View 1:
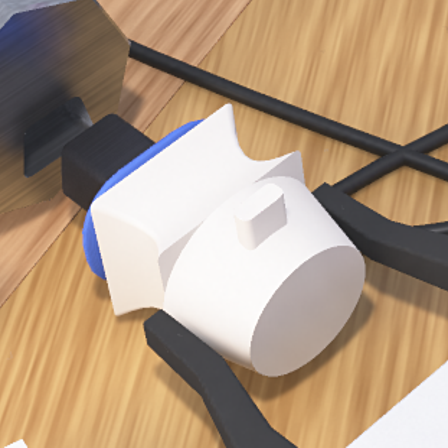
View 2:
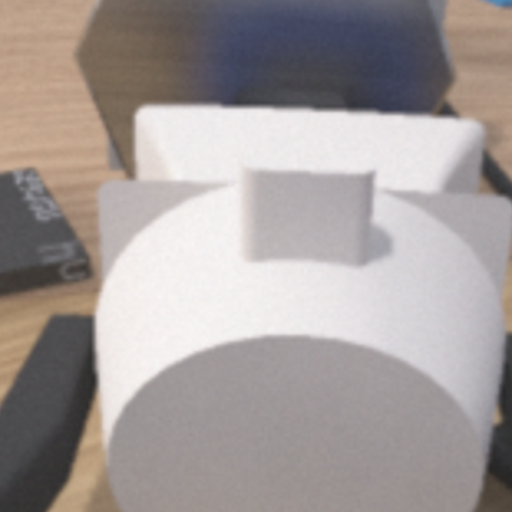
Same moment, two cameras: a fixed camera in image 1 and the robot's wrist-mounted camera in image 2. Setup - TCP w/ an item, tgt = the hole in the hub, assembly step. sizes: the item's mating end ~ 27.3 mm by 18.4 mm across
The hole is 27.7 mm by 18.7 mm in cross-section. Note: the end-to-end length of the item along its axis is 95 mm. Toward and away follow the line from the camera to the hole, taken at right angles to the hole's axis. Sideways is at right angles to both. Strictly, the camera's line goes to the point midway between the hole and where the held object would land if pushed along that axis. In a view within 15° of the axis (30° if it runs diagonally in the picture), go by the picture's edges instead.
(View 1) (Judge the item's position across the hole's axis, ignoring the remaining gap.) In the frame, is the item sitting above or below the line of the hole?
Above
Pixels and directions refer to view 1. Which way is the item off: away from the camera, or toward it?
away
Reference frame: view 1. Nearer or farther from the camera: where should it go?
nearer
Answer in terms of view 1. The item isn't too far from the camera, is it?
Yes, it is.
